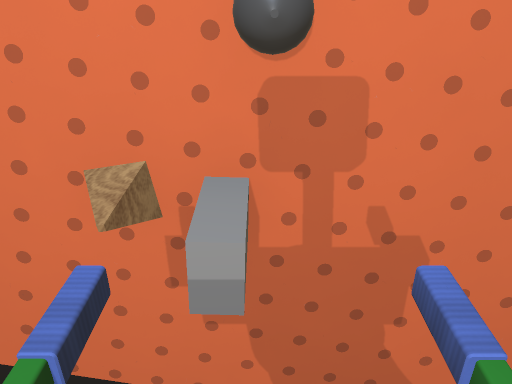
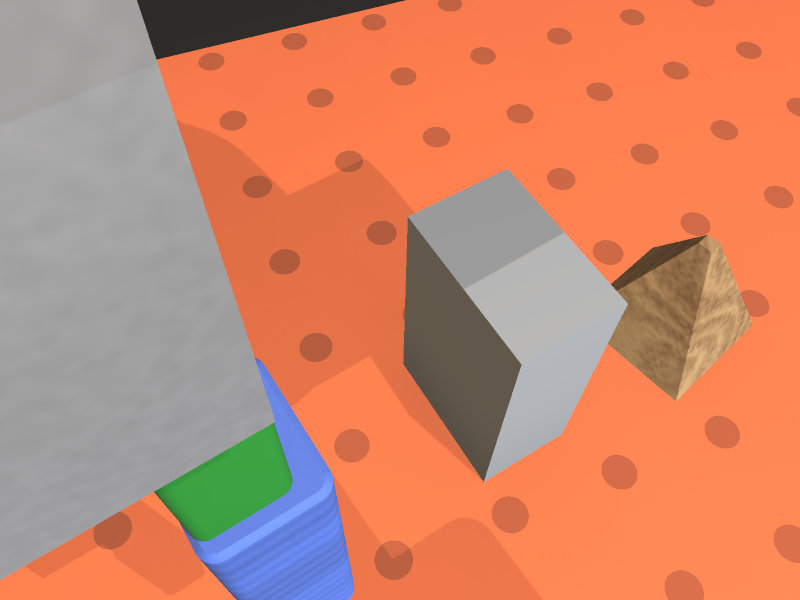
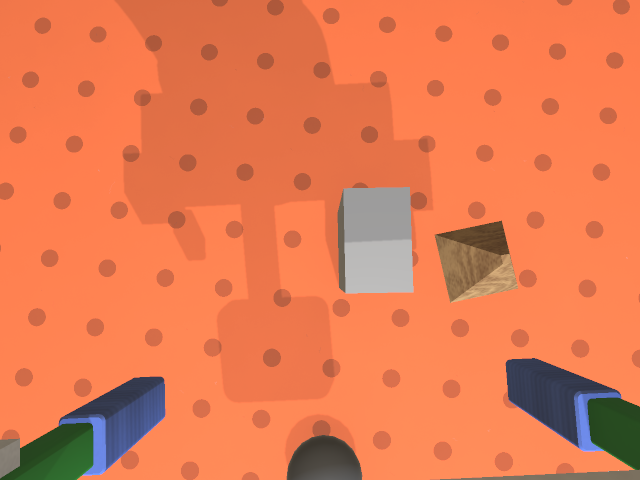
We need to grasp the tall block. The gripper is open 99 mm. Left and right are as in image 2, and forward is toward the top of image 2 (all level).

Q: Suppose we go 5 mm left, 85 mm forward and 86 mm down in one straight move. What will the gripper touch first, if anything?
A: Nothing
